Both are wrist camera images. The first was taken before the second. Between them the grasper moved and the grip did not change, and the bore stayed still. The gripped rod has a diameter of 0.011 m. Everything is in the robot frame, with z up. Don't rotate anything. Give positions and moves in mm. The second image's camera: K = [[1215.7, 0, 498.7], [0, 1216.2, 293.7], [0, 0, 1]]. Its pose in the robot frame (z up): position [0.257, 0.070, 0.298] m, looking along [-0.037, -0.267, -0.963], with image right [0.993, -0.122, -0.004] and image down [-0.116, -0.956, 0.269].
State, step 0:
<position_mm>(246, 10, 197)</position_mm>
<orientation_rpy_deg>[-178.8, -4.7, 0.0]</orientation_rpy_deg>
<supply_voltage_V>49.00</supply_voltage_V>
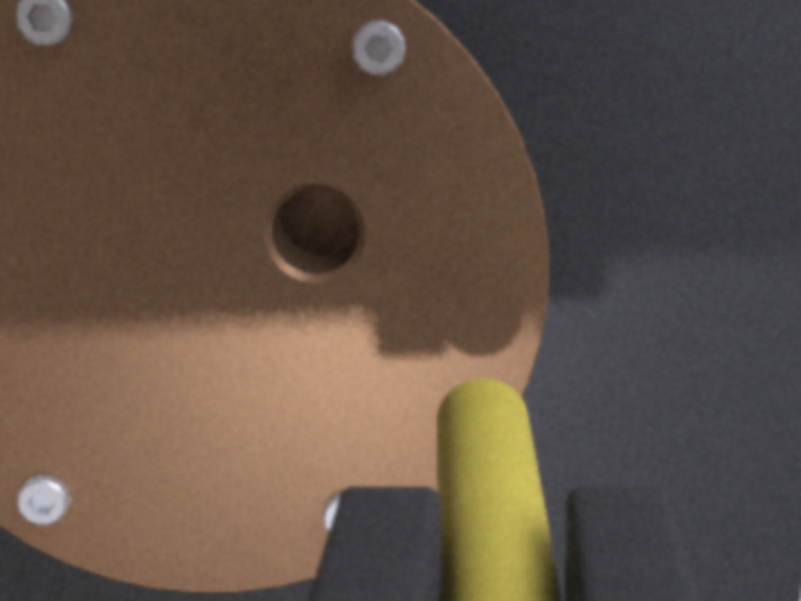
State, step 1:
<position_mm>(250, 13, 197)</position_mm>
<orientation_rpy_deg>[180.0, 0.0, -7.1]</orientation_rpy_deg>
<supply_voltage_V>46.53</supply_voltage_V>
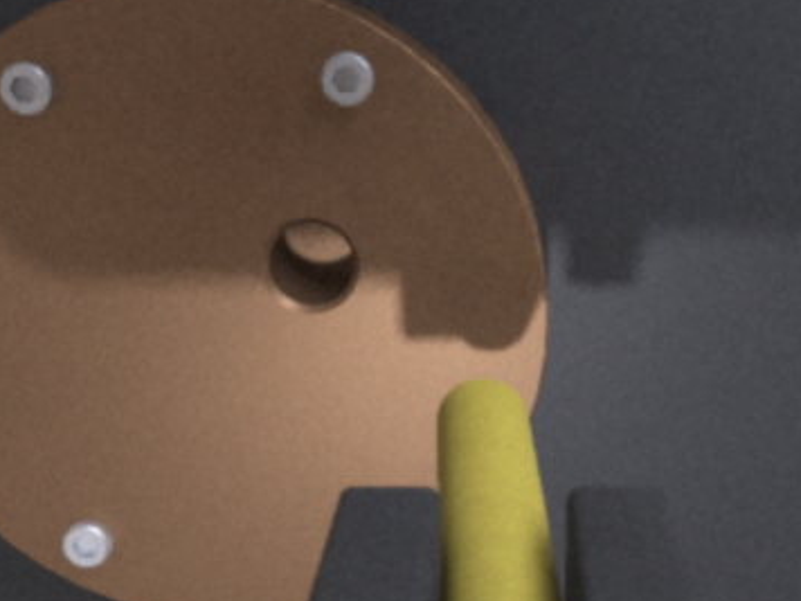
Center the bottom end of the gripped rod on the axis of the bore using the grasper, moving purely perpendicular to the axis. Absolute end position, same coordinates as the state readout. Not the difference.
(228, 29, 197)

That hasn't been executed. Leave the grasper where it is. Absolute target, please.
(250, 13, 197)

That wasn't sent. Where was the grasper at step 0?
(246, 10, 197)
